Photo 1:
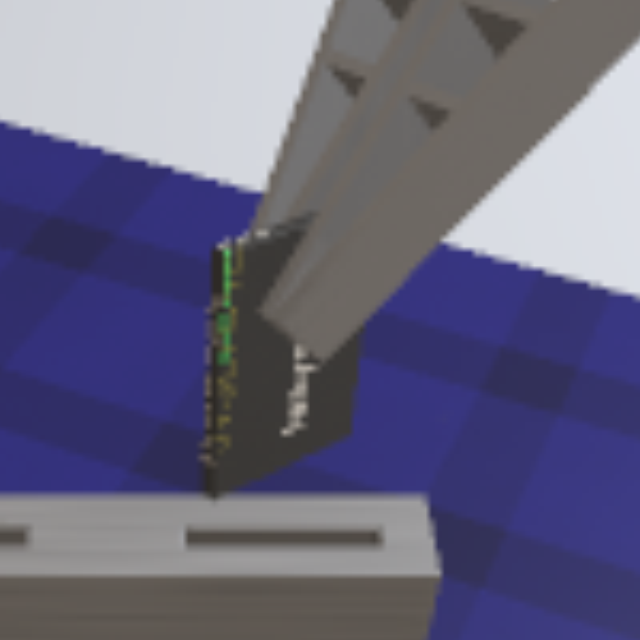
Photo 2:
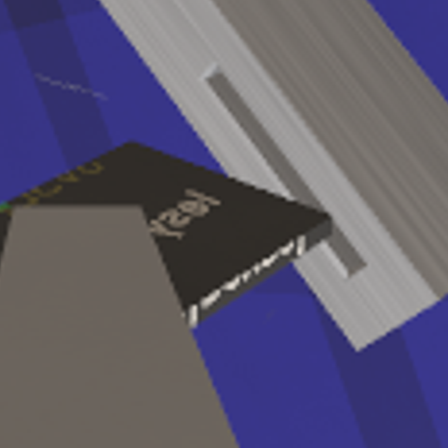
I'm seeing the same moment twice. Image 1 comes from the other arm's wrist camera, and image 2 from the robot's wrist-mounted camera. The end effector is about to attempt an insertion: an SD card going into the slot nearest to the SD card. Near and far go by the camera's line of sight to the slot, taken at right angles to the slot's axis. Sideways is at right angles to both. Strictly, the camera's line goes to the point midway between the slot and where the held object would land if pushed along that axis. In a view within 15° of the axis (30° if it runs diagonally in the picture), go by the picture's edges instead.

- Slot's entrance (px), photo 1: [281, 535]
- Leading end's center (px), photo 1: [278, 465]
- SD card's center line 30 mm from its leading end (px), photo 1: [297, 238]
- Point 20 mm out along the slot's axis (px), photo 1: [295, 414]
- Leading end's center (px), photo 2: [227, 184]
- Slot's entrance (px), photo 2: [279, 169]
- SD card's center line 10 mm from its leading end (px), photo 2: [163, 220]
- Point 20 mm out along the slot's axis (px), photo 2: [141, 253]
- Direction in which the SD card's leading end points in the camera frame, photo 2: [0.68, -0.31, 0.67]
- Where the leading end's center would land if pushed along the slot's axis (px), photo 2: [288, 148]
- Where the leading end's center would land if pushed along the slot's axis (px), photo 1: [272, 518]
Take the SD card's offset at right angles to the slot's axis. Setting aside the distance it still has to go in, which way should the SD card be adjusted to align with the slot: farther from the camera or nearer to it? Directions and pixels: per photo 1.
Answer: Nearer
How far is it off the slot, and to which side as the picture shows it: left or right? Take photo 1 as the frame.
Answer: 1.4 mm to the left
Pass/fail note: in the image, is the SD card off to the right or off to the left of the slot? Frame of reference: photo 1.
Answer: Off to the left
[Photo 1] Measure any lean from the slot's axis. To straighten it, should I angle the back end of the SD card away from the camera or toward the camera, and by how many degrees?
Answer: Toward the camera, 9 degrees
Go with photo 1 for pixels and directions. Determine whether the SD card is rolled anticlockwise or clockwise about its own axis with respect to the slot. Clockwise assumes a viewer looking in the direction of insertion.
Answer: Anticlockwise
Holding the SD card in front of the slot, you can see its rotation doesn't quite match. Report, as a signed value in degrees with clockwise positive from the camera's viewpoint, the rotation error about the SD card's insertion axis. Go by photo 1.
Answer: -39 degrees
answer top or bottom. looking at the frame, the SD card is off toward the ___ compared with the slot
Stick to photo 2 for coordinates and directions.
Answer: top
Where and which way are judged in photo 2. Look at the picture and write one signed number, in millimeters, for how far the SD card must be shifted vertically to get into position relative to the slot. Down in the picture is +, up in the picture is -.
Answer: +1.4 mm
